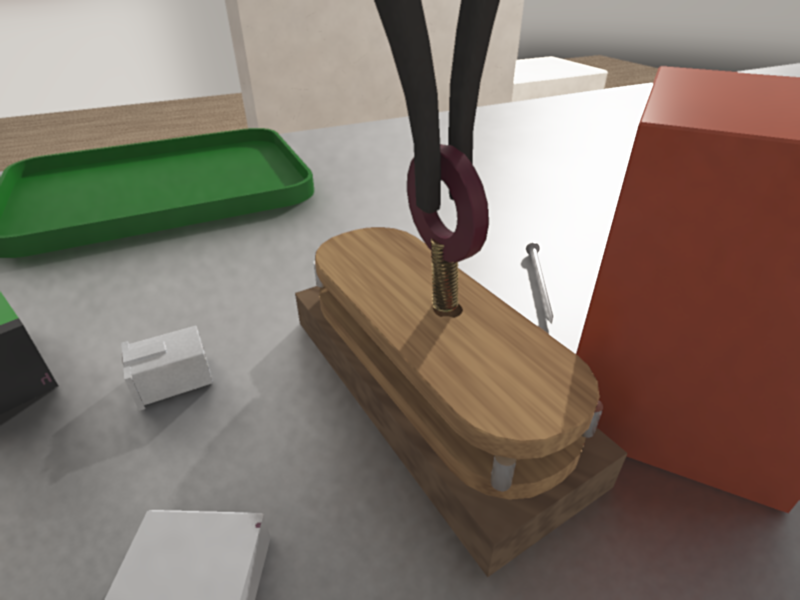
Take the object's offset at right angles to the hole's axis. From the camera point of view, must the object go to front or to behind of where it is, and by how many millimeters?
To front, 1.7 mm

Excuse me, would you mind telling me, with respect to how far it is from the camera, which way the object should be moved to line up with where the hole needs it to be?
Nearer the camera

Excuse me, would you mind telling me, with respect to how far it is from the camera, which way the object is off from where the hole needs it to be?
Too far from the camera

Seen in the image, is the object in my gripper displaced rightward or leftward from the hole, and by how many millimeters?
Leftward, 0.9 mm

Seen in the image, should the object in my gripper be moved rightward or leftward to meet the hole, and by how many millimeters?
Rightward, 0.9 mm

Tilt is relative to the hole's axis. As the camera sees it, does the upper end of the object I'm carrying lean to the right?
No

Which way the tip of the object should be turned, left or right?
It should be turned to the left.
